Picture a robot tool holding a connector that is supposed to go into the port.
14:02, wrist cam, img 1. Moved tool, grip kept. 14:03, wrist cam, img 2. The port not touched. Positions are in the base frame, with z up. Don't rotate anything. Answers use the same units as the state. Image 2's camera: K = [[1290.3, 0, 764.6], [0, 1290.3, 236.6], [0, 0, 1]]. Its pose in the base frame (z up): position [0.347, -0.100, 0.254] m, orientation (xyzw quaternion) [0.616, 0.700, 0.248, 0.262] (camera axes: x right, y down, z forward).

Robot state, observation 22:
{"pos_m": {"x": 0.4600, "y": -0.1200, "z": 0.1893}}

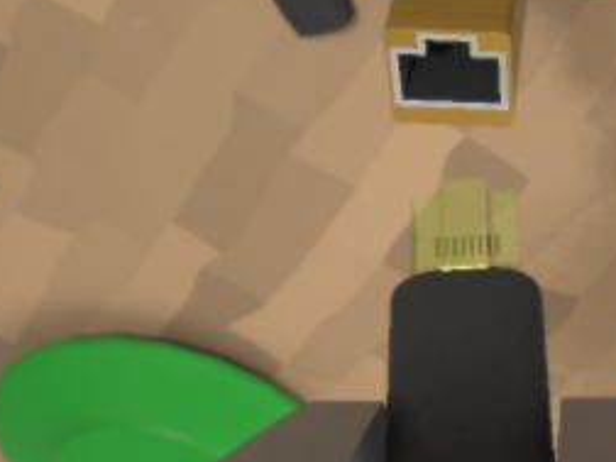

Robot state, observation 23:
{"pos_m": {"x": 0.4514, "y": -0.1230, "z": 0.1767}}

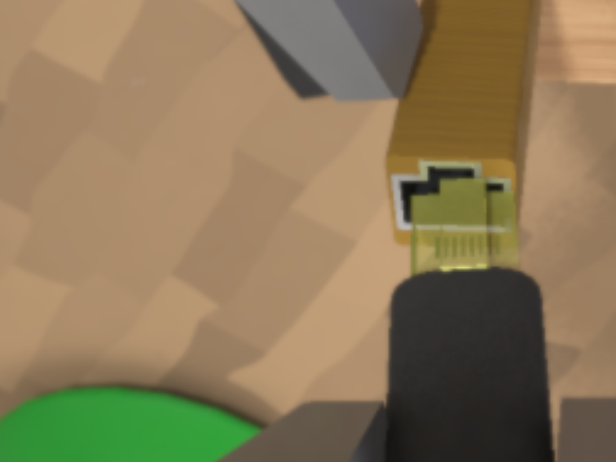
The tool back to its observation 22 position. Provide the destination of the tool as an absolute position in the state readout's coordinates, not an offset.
{"x": 0.4600, "y": -0.1200, "z": 0.1893}
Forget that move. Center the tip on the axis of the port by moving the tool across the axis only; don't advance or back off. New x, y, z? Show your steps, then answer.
Now at {"x": 0.4514, "y": -0.1230, "z": 0.1767}
Move by {"x": -0.0007, "y": -0.0014, "z": 0.0002}
x: 0.4514 - 0.0007 = 0.4507
y: -0.1230 - 0.0014 = -0.1244
z: 0.1767 + 0.0002 = 0.1769
=> {"x": 0.4507, "y": -0.1244, "z": 0.1769}
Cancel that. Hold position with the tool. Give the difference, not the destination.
{"x": 0.0000, "y": 0.0000, "z": 0.0000}
